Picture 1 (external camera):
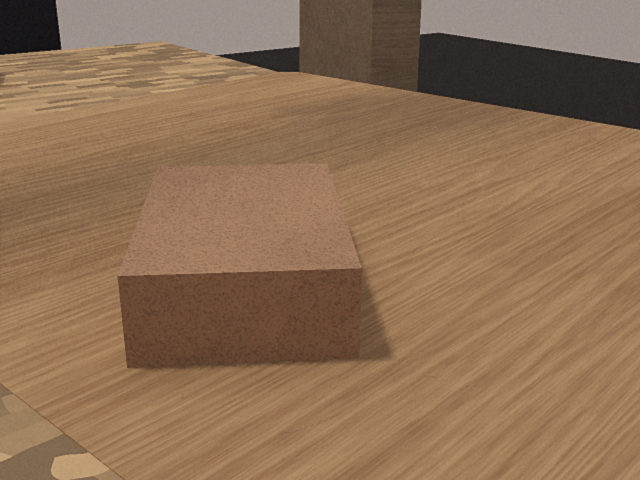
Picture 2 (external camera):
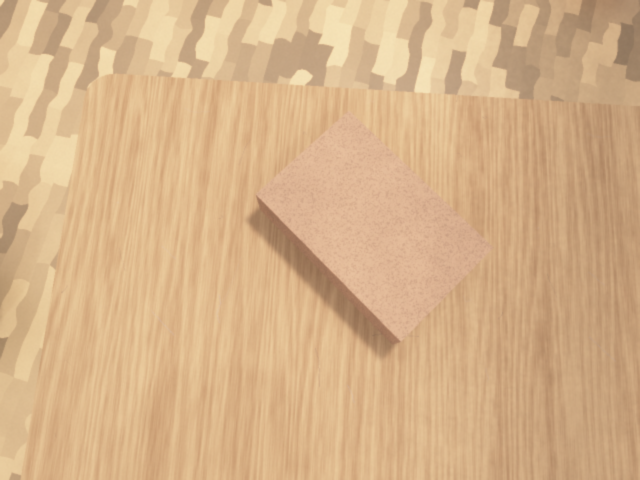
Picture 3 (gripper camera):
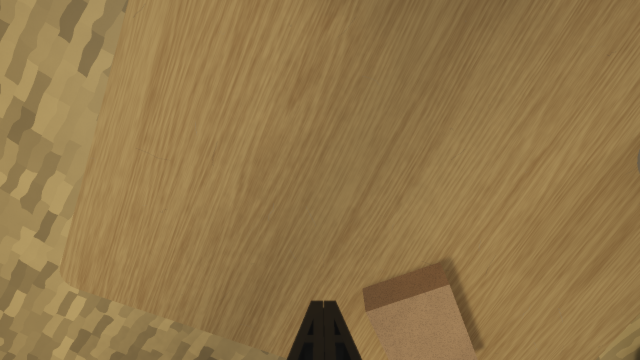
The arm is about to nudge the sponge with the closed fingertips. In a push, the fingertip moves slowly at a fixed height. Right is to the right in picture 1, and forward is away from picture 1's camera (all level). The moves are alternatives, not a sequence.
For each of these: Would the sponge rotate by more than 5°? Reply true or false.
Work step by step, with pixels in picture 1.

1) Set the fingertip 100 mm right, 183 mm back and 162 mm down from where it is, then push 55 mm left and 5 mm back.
Center of mass: (243, 248)
Path: (465, 266) to (290, 272)
Looking along the push, its line passes 16 mm left of the center of mass.
Pushing on the left turns it clockwise.
Answer: true

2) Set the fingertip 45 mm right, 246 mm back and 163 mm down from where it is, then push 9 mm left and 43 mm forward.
Center of mass: (243, 248)
Path: (284, 377) to (259, 298)
Looking along the push, its line passes 1 mm right of the center of mass.
That leaves almost no lever to turn it.
Answer: false

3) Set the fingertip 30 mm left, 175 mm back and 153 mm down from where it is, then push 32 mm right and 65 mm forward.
Center of mass: (243, 248)
Path: (60, 231) to (192, 171)
Looking along the push, its line passes 51 mm left of the center of mass.
Pushing on the left turns it clockwise.
Answer: true
